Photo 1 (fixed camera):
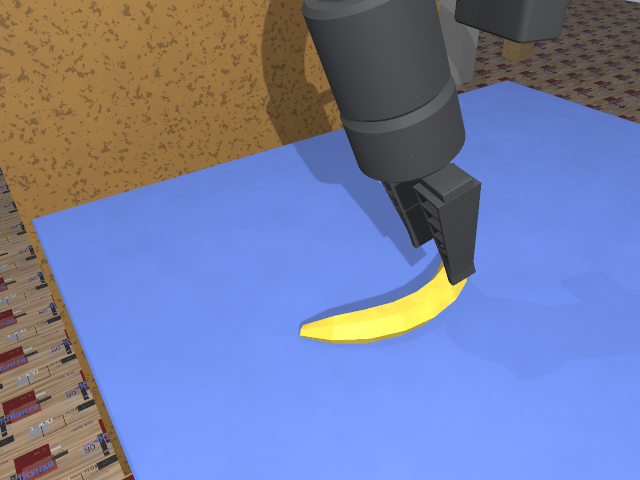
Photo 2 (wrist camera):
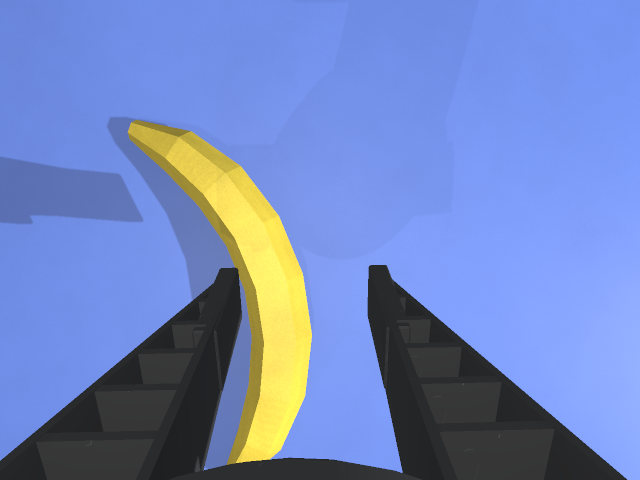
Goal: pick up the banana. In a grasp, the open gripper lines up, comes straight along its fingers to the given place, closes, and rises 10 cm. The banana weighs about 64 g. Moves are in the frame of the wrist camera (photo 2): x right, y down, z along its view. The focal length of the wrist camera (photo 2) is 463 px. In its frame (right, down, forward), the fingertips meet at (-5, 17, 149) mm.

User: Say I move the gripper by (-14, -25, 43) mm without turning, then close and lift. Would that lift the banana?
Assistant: No

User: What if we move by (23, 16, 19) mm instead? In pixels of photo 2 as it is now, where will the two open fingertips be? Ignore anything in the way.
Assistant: (313, 330) and (426, 328)

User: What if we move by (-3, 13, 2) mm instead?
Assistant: (231, 331) and (357, 328)

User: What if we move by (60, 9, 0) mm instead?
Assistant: (428, 322) and (554, 319)

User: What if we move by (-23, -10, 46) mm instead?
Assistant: (205, 257) and (302, 255)
